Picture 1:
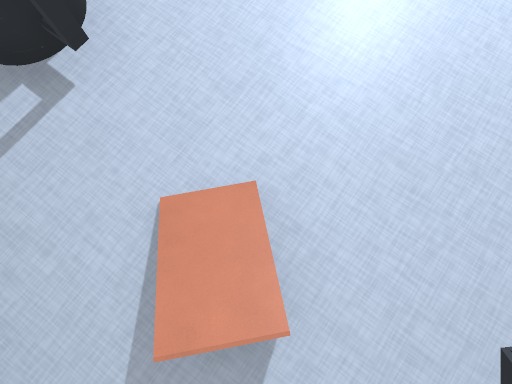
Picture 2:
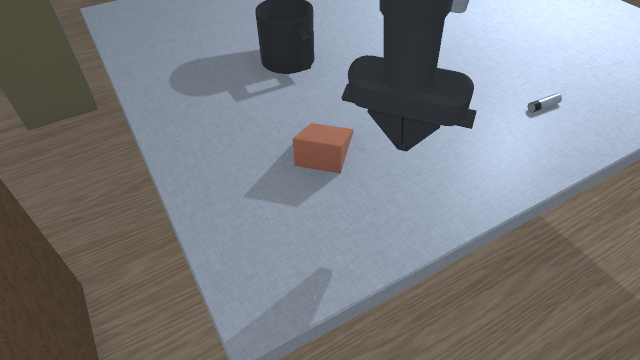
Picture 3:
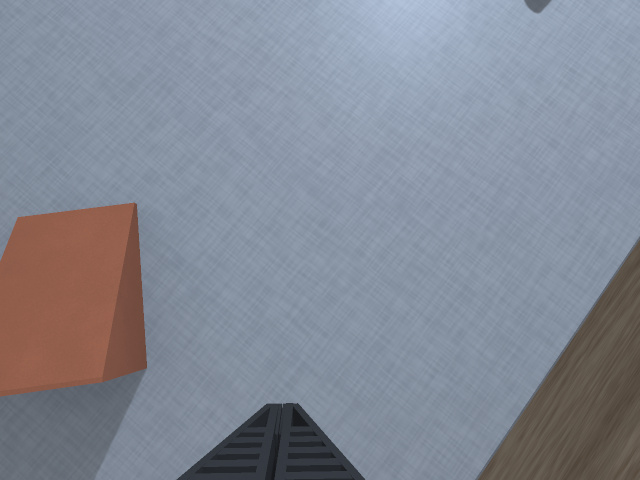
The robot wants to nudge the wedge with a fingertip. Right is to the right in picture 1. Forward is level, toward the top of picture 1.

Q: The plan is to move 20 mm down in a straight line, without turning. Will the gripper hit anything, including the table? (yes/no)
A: no
